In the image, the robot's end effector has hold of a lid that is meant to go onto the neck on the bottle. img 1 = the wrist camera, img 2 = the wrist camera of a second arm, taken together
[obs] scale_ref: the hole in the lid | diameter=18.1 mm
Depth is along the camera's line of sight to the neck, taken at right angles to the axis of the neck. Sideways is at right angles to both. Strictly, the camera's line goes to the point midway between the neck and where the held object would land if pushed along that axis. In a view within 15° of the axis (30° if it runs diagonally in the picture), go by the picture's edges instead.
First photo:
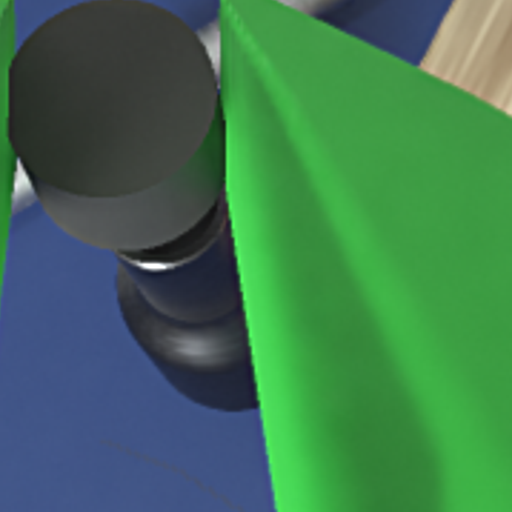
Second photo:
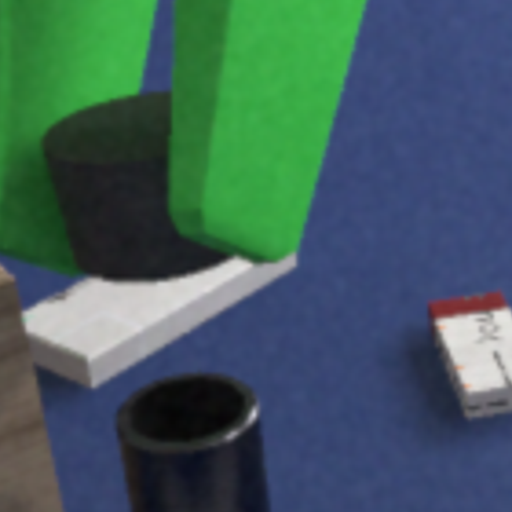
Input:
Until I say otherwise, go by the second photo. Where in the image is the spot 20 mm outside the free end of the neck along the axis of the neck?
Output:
[166, 268]

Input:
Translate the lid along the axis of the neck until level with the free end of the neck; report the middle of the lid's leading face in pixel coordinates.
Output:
[191, 390]

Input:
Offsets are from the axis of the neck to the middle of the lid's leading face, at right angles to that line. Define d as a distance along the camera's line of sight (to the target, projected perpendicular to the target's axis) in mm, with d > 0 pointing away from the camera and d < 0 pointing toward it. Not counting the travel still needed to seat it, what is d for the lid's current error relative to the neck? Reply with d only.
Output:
4

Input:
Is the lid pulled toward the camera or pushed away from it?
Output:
pushed

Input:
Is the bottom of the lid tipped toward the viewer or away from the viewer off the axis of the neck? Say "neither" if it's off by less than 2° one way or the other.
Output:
Toward

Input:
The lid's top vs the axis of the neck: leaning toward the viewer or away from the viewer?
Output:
Away

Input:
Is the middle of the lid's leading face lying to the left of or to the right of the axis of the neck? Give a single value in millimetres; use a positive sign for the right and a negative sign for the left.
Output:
1

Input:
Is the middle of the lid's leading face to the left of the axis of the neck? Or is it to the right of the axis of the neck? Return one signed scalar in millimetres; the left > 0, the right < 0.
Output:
-1

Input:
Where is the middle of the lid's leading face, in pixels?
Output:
[170, 241]

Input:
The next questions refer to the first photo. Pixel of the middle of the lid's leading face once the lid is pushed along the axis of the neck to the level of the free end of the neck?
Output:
[174, 226]

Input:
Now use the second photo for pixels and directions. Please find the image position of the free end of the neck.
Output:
[187, 408]

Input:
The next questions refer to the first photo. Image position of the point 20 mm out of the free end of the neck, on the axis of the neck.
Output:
[119, 129]

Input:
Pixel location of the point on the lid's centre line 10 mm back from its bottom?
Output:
[115, 114]

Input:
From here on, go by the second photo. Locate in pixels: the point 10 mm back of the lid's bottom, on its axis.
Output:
[151, 163]

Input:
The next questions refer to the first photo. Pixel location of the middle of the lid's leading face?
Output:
[129, 153]

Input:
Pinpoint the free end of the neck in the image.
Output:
[161, 198]

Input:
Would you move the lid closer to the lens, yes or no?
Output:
No
